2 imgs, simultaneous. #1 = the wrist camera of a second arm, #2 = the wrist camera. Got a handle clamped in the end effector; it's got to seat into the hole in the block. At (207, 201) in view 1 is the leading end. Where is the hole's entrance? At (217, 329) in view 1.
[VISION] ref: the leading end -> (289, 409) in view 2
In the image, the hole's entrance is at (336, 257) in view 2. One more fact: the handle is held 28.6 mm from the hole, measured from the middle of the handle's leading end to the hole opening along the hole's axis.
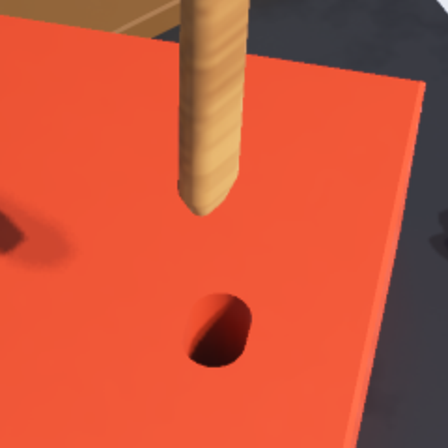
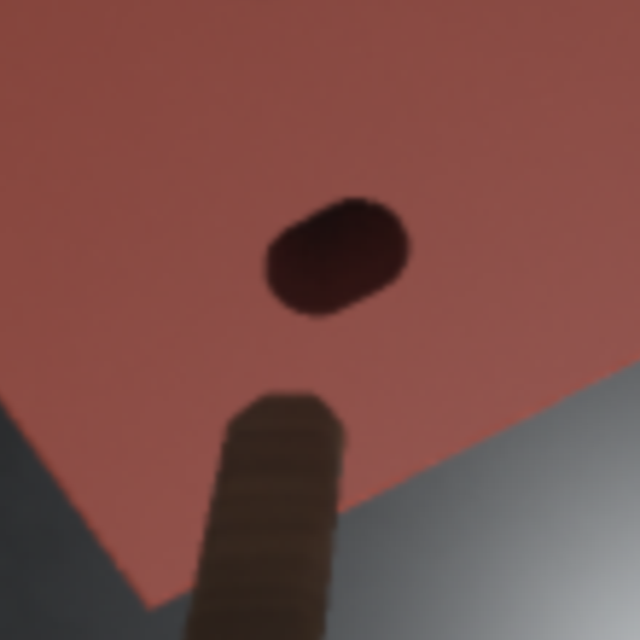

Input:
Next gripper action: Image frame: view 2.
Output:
Twist the handle 29 degrees anticlockwise, as seen from its back end. Move the handle 1.6 mm to the right. Then guide it straight in.
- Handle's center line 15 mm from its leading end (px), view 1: (210, 118)
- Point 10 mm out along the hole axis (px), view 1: (217, 287)
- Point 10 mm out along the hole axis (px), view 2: (328, 308)
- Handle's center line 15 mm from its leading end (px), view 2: (272, 517)
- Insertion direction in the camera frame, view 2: [-0.01, -0.32, 0.95]
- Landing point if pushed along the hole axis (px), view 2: (319, 250)
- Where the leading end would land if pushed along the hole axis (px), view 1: (206, 333)
